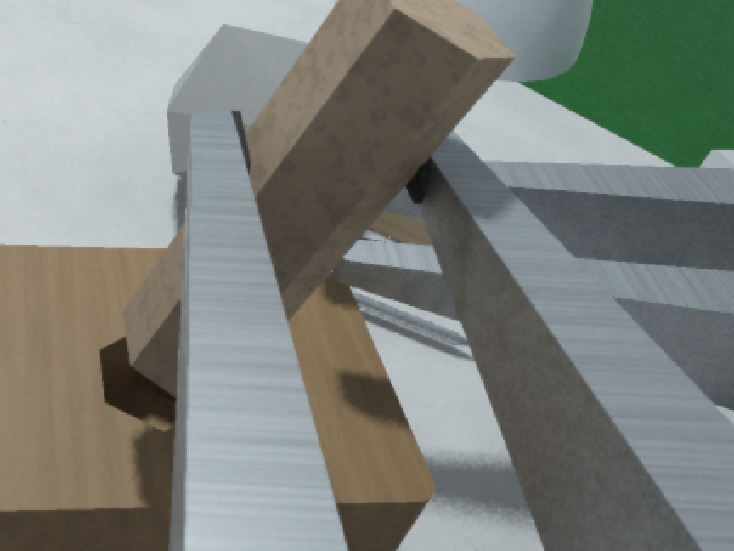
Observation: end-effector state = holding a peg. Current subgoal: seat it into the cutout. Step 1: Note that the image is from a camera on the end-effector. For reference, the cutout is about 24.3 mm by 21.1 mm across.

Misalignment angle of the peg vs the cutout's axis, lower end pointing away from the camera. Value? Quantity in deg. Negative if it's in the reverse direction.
-6

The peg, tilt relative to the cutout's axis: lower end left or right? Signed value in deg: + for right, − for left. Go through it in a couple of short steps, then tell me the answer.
Lower end at (176, 348)
50 mm back along its center line: (336, 142)
If it were straight, that would be at (240, 123)
The difference has a component of 100.2 px right
At about 7.12 px/mm, that's 100.2 / 7.12 = 14.1 mm
Its top leans asin(14.1 / 50) = 16° that way, so its lower end points left
So: -16

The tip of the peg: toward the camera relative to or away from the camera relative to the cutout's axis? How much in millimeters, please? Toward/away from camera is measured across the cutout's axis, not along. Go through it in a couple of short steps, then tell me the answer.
Lower end at (176, 348), cutout at (154, 375)
Gap along the axis ≈ 19.0 mm
Pushed straight in, it lands at (158, 413)
Its miss has a component of 34.3 px toward the camera
Scale that way ≈ 4.35 px/mm
Offset = 34.3 / 4.35 = 7.9 mm
So: Toward, 7.9 mm

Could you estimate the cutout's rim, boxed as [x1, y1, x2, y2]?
[99, 328, 210, 427]

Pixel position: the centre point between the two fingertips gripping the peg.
(314, 129)

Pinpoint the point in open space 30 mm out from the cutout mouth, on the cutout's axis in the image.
(182, 270)
